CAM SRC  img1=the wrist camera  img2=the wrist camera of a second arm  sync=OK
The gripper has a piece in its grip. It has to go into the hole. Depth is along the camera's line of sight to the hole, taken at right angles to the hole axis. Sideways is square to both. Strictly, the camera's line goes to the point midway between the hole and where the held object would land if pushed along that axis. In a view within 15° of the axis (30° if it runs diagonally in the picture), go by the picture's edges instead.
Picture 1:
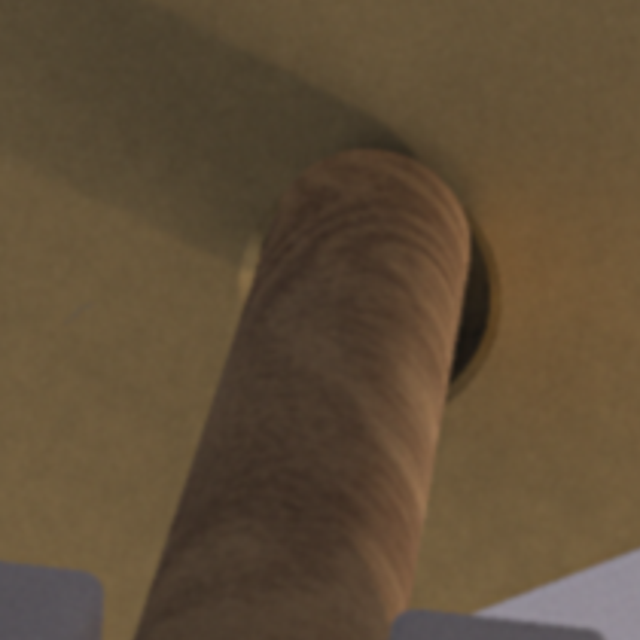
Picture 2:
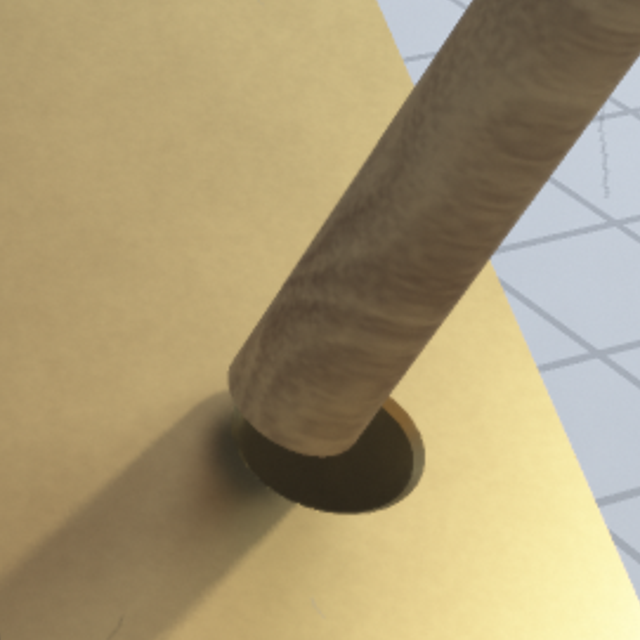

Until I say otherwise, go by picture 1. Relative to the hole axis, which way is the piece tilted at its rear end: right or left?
Right
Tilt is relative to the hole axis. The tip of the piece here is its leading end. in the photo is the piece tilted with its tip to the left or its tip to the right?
left
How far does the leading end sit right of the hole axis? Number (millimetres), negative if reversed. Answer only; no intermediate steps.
+0.5
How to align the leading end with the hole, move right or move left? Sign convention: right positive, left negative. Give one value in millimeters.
-0.5
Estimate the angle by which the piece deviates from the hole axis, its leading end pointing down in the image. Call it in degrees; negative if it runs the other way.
-12
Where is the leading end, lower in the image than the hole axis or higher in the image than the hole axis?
Higher
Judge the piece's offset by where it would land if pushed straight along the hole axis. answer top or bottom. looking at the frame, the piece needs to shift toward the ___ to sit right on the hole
bottom
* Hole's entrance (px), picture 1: (370, 295)
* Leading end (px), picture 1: (370, 243)
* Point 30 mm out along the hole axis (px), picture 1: (258, 401)
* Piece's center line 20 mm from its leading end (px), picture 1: (333, 391)
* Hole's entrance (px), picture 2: (328, 439)
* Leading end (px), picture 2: (294, 400)
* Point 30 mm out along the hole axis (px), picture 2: (448, 128)
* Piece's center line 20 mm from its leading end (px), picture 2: (431, 204)
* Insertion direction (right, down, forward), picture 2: [-0.10, 0.63, 0.77]
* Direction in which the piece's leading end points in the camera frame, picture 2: [-0.32, 0.61, 0.72]
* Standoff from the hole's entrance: 2.5 mm
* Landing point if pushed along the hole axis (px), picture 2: (285, 423)
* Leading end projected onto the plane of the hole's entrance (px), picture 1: (378, 236)
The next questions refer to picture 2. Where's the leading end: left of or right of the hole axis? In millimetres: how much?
3.3 mm left
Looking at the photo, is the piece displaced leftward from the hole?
Yes
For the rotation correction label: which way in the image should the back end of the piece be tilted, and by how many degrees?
Left, 12°
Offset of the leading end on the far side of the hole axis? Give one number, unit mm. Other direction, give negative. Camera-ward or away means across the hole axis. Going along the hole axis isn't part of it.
+0.1
